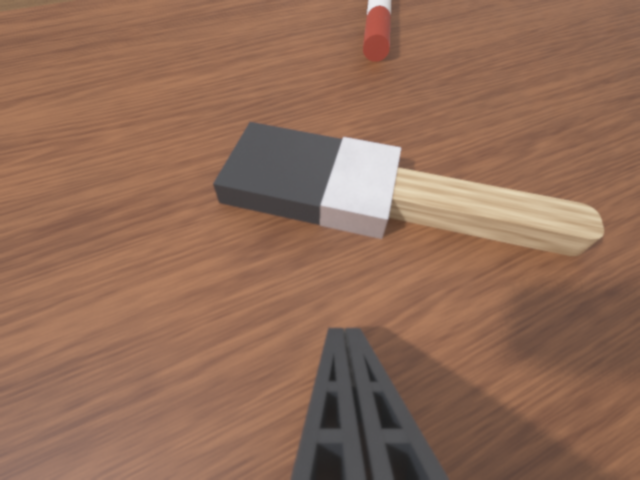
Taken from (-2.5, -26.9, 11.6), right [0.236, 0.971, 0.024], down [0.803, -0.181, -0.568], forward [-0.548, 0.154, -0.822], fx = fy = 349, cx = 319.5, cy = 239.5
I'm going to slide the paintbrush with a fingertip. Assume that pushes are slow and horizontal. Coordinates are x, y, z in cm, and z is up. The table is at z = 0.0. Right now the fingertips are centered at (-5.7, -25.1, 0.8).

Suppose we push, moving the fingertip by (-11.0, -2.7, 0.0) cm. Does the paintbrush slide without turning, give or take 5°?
No.

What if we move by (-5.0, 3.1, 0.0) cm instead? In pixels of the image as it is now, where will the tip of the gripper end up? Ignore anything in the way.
(383, 210)

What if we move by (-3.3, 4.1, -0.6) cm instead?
(418, 245)
